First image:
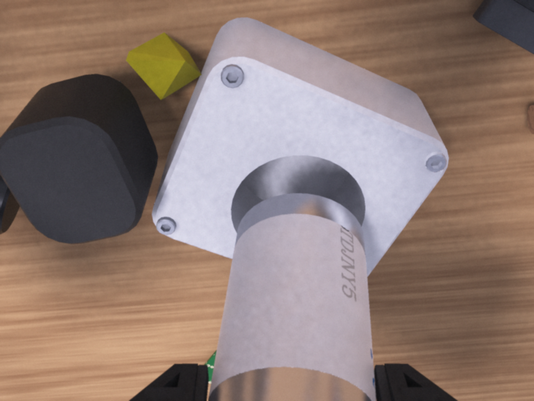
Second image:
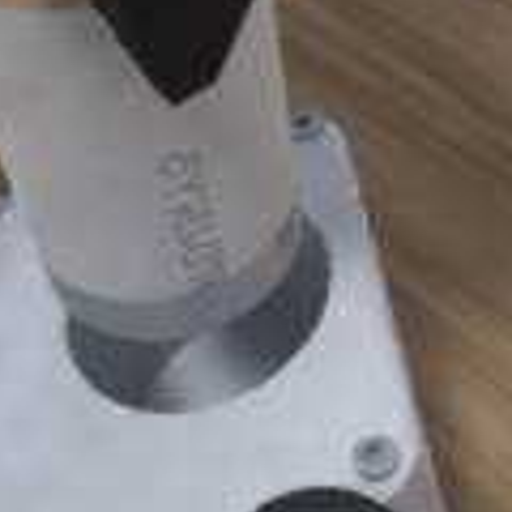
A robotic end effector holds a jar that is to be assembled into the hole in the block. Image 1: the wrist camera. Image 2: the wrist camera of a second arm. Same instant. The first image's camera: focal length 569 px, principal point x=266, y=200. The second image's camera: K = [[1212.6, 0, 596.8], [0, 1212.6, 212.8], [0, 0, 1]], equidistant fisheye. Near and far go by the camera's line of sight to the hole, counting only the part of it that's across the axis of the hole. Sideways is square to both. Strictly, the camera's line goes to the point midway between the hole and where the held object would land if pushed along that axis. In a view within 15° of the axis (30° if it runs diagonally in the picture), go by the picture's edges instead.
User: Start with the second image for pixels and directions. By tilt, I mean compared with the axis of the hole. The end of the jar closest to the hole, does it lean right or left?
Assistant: It leans left.
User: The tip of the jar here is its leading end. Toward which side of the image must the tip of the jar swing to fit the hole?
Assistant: Right
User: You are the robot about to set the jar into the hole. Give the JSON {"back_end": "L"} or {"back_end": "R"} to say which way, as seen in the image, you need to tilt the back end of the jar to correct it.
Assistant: {"back_end": "L"}
